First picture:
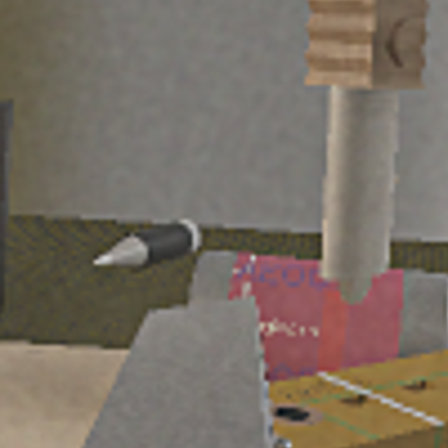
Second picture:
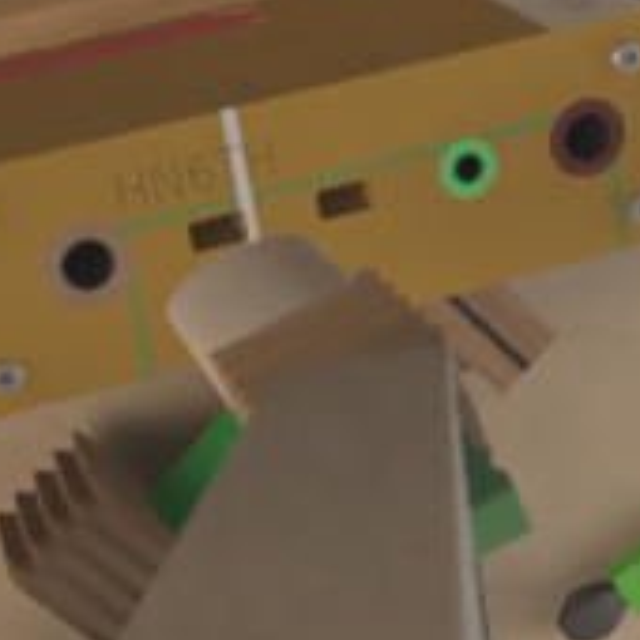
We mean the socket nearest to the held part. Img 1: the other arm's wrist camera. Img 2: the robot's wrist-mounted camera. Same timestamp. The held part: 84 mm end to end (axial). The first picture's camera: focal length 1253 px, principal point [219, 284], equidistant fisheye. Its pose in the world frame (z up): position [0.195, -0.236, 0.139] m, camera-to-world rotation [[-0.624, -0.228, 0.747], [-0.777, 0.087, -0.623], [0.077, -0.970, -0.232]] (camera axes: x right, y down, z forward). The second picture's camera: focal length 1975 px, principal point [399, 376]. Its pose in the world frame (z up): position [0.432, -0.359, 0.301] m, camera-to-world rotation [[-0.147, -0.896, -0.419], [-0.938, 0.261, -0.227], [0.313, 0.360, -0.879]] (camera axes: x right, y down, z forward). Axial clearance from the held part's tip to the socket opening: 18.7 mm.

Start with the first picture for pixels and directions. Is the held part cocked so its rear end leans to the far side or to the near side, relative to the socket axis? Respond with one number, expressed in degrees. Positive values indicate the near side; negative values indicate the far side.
-2
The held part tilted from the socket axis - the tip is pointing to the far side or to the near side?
Near side
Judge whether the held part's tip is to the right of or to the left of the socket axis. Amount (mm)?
3 mm left
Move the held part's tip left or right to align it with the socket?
Right
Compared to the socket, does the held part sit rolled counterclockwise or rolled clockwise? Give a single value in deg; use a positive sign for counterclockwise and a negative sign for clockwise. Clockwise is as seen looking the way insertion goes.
13
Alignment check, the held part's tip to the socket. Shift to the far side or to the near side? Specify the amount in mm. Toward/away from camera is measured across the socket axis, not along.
1 mm to the far side
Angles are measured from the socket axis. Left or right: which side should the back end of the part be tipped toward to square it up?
Right
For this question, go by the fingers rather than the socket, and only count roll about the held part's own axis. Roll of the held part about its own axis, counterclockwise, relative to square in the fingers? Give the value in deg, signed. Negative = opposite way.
13
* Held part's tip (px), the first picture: [353, 301]
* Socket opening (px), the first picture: [359, 399]
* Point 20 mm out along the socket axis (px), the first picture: [371, 295]
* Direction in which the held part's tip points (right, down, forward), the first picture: [-0.04, 0.98, 0.19]
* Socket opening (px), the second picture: [218, 231]
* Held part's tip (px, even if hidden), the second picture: [231, 269]
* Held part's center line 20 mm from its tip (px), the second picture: [272, 316]
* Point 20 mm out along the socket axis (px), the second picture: [257, 281]
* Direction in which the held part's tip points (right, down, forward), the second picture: [-0.30, -0.31, 0.90]
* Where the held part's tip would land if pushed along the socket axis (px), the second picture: [196, 223]
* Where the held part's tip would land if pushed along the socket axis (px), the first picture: [342, 399]
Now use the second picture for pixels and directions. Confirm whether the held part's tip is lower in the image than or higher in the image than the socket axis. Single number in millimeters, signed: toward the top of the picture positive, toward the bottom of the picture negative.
1
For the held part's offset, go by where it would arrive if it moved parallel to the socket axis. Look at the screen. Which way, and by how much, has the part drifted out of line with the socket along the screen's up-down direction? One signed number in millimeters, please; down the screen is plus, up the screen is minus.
-1 mm
